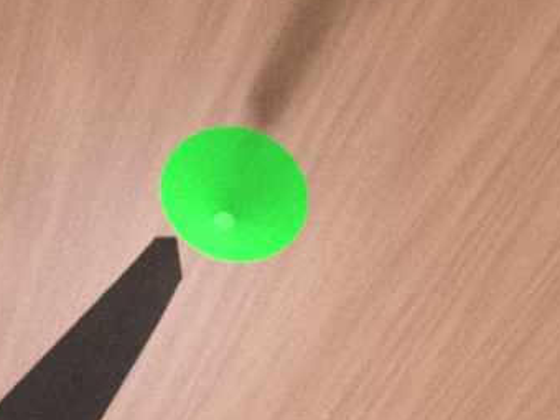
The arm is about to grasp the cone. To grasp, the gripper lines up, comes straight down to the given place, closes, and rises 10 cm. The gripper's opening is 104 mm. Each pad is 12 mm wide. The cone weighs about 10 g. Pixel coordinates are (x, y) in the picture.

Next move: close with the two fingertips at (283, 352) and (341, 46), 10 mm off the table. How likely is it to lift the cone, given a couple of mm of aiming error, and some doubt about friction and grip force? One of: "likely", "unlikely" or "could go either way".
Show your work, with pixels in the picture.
Way in: clear.
Between the pads: nothing. They close 5 mm short of it.
Answer: unlikely
